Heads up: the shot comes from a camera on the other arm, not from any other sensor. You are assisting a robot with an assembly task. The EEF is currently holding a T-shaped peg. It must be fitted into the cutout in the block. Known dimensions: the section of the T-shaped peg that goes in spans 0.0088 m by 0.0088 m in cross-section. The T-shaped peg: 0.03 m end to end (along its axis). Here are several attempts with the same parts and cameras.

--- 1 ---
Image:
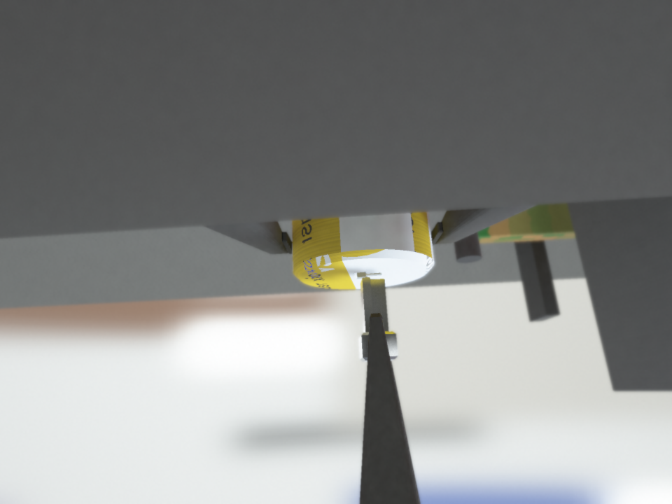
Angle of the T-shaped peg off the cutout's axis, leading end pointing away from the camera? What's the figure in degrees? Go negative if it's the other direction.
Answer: 1
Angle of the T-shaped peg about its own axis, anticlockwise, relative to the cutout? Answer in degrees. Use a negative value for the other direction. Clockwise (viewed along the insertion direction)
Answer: -10
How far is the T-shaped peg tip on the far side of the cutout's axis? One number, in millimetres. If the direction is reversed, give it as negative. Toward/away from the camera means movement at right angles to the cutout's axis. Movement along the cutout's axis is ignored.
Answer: -4
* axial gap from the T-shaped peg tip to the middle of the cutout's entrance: 3 mm

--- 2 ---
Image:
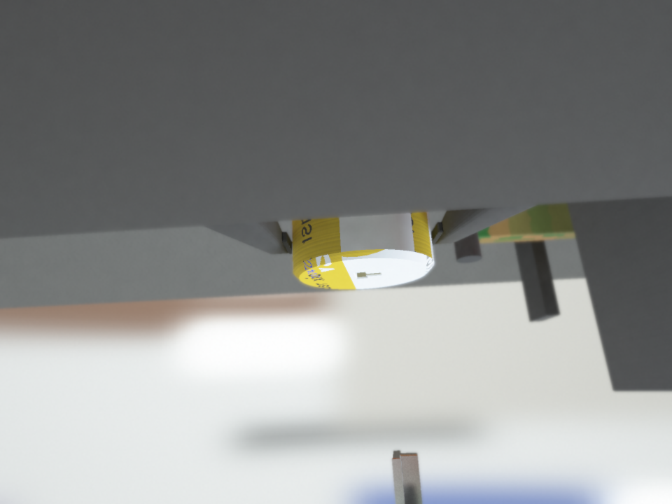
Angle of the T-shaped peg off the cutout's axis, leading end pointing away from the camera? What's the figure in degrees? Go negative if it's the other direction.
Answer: -7
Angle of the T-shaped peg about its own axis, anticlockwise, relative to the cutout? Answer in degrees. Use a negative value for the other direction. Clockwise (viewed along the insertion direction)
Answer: 2
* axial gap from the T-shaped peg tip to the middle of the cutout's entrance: 64 mm

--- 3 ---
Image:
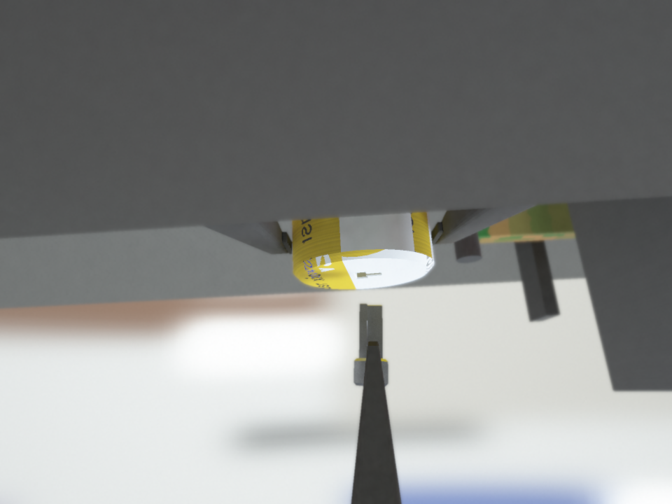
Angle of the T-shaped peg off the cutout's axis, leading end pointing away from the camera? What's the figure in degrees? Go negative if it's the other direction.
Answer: 0
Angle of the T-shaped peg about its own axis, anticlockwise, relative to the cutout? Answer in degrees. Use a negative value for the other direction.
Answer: -4
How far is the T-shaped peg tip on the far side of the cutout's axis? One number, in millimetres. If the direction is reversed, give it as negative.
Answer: 2
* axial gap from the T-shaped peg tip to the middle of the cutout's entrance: 12 mm

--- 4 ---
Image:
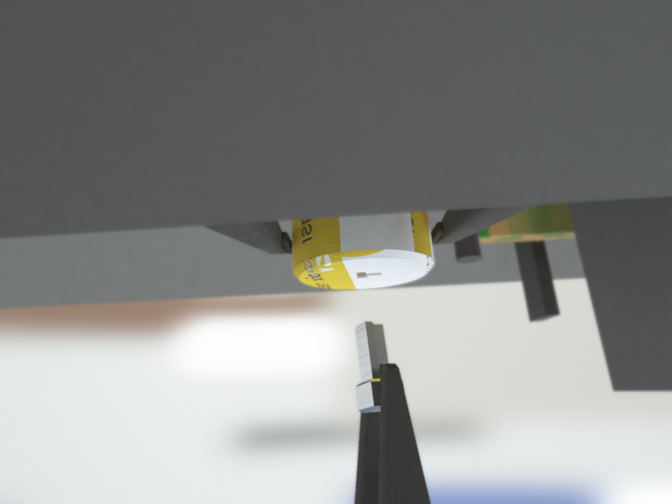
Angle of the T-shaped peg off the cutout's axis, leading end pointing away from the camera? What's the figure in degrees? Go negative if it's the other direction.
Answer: 8
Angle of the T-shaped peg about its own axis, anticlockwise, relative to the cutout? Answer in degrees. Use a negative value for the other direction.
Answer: -31
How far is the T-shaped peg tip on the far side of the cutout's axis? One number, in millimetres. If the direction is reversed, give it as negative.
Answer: -4
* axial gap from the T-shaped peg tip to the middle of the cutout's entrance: 20 mm

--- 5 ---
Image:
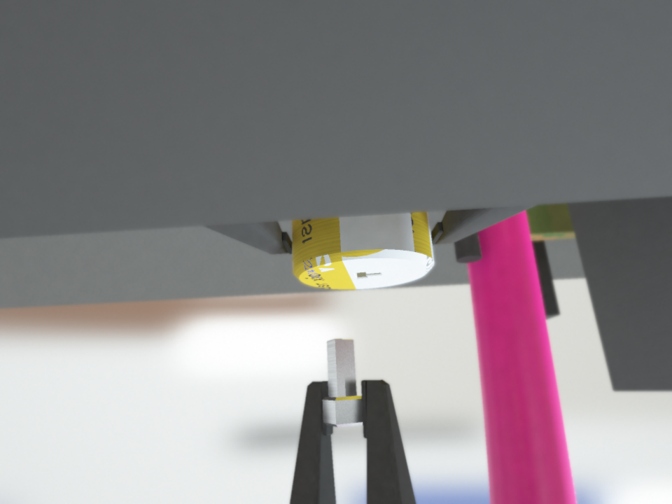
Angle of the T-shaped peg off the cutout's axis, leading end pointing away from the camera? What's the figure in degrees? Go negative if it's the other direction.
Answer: 0
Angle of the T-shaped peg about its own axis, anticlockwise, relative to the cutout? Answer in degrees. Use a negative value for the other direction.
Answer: -30
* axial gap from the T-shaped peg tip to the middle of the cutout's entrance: 24 mm

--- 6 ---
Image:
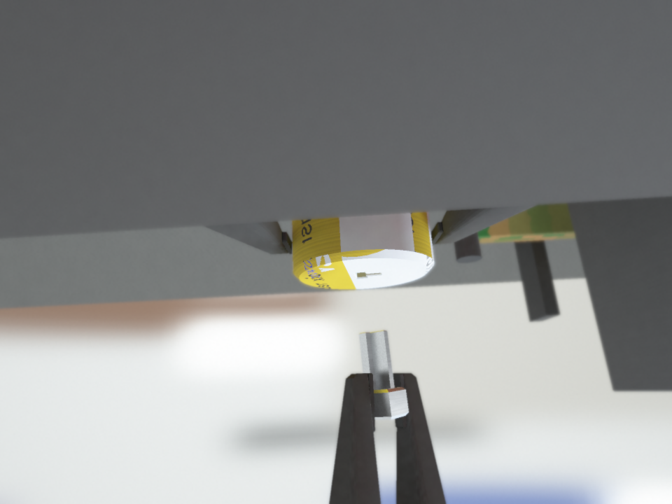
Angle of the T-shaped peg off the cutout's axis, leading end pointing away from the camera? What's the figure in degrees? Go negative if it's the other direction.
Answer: 0
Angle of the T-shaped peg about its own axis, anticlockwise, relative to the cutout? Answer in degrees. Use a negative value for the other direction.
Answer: 28
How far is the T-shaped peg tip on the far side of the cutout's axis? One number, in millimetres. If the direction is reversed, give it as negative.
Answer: -3
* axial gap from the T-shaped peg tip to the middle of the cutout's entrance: 22 mm

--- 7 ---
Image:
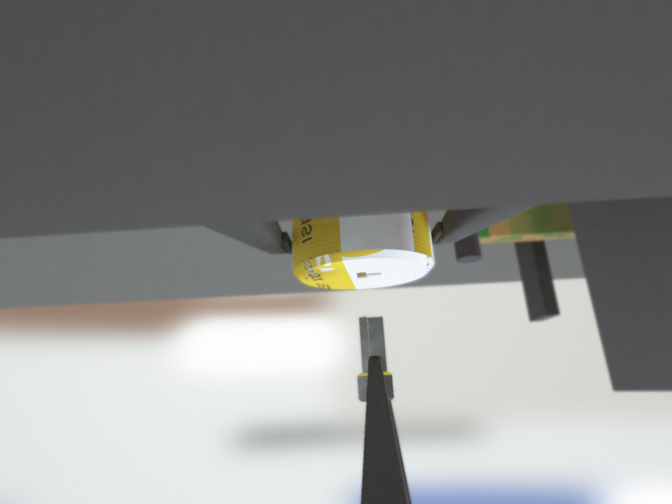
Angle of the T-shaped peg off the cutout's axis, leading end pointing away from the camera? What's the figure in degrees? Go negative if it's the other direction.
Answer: 0
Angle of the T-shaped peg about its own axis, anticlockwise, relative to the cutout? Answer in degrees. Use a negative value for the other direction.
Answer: 0
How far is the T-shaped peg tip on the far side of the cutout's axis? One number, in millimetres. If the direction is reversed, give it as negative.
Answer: 0
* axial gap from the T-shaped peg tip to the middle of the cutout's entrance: 17 mm

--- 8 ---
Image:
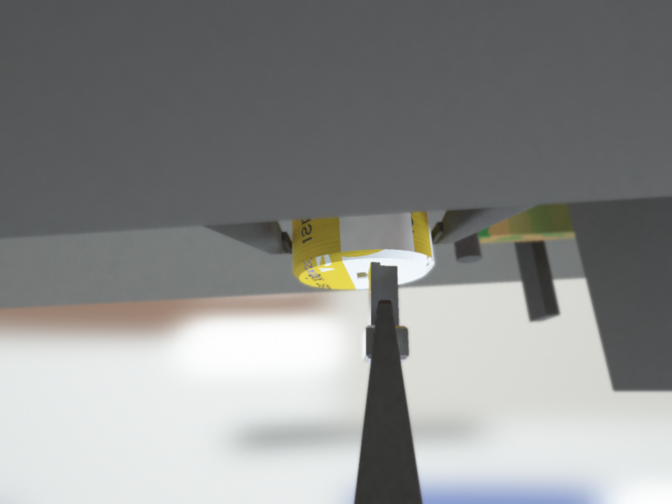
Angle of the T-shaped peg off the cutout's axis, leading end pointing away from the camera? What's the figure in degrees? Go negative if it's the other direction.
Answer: 5
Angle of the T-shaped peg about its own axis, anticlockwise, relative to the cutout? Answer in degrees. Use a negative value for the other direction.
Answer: -9
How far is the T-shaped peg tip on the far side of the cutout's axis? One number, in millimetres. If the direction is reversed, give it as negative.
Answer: -28
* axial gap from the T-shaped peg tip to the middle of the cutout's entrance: 4 mm
